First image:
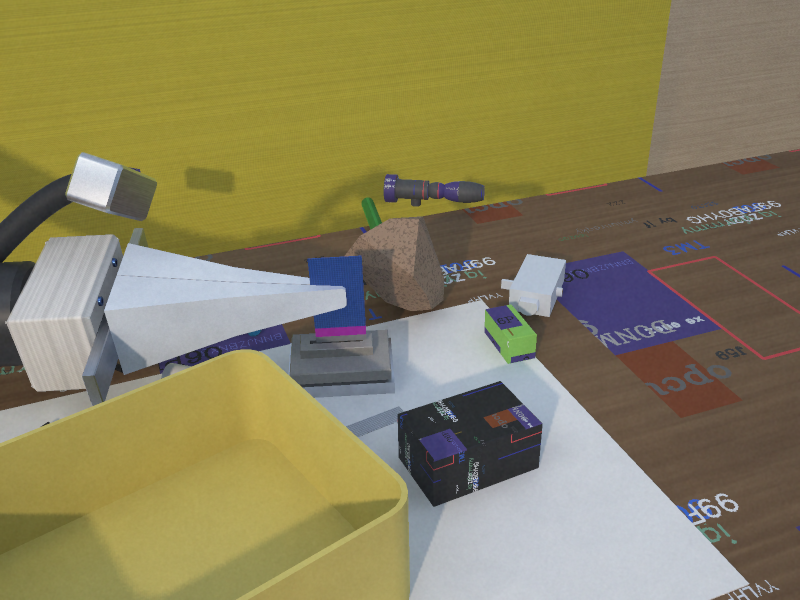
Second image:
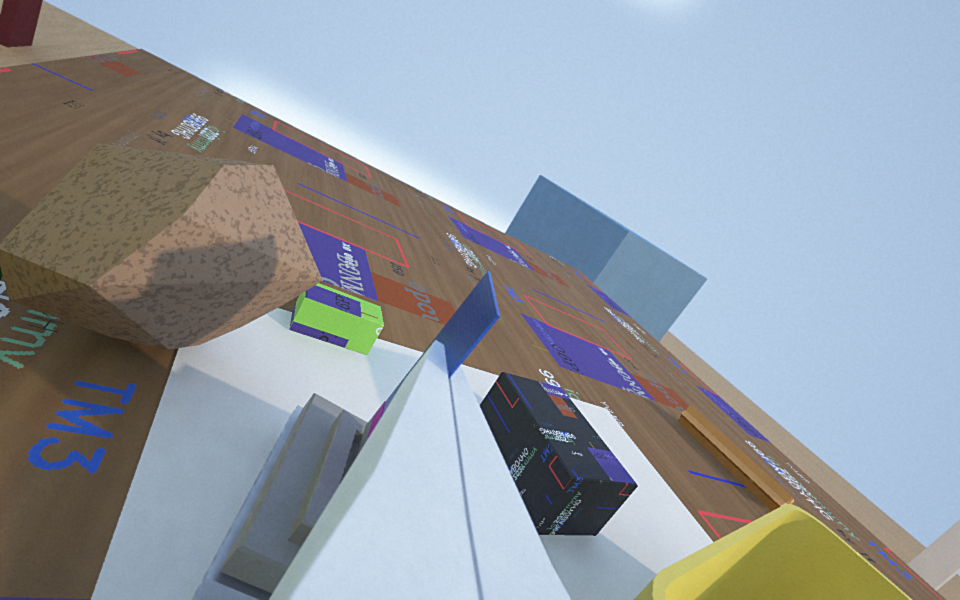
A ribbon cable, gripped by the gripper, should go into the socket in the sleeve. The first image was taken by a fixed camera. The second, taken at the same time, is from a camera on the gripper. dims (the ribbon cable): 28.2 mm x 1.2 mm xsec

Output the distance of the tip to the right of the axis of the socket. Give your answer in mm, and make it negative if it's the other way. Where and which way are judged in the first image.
3.0

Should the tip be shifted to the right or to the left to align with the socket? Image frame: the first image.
Left

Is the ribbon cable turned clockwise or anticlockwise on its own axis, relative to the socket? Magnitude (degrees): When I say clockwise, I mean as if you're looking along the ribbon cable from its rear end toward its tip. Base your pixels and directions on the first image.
0°

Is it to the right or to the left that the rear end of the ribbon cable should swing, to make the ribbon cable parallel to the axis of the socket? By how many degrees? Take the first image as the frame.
0°

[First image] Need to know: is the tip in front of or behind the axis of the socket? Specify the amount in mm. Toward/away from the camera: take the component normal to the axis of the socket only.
1.1 mm in front

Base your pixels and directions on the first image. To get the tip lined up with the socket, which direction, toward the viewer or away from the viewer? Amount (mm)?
1.1 mm away
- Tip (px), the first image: (341, 340)
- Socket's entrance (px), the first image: (336, 340)
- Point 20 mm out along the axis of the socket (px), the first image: (334, 313)
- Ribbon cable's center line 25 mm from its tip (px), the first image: (338, 305)
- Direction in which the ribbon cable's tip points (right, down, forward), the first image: [0.02, 0.79, 0.61]
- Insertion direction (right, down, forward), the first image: [0.01, 0.79, 0.61]
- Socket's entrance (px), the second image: (350, 468)
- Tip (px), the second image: (358, 460)
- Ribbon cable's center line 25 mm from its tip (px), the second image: (413, 391)
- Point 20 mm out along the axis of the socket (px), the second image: (394, 412)
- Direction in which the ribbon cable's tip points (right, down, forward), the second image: [-0.60, 0.76, 0.26]
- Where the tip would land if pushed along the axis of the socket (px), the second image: (356, 462)
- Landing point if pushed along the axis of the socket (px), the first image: (341, 341)

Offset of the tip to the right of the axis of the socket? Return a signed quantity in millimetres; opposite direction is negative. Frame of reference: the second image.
0.2
